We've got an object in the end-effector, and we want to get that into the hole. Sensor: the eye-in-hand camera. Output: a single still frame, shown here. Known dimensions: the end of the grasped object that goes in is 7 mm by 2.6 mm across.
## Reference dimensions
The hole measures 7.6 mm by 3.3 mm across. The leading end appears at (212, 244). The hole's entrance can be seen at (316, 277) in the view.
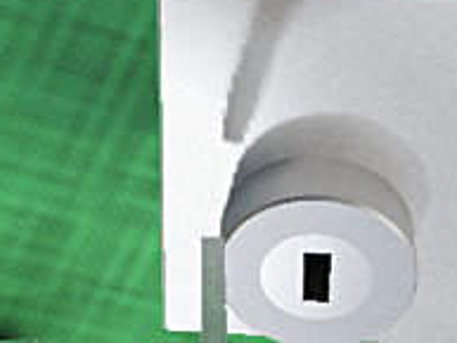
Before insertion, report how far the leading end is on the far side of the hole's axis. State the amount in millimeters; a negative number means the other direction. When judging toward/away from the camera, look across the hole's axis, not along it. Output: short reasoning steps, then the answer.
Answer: Leading end at (212, 244), hole at (316, 277)
Gap along the axis ≈ 1.4 mm
Pushed straight in, it lands at (213, 234)
Its miss has a component of 35.2 px to the near side
Scale that way ≈ 6.59 px/mm
Offset = 35.2 / 6.59 = 5.3 mm
Answer: -5.3

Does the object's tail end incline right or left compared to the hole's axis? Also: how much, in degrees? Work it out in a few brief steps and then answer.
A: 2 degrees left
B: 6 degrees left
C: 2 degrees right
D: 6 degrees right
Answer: Leading end at (212, 244)
10 mm back along its center line: (213, 311)
If it were straight, that would be at (203, 319)
The difference has a component of 9.4 px right
At about 9.59 px/mm, that's 9.4 / 9.59 = 1.0 mm
Its tail end leans asin(1.0 / 10) = 6° that way, so its leading end points left
Answer: D

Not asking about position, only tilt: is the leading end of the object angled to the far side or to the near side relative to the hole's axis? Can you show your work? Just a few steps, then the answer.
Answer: If it were straight, the object would be seen about 46° from end-on
It's seen about 40° from end-on
Its tail end leans 46 - 40 = 6° to the near side, so its leading end points to the far side
Answer: far side

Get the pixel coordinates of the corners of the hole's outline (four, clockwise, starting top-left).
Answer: (303, 251), (332, 252), (329, 302), (301, 300)

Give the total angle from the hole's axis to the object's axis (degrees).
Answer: 8 degrees
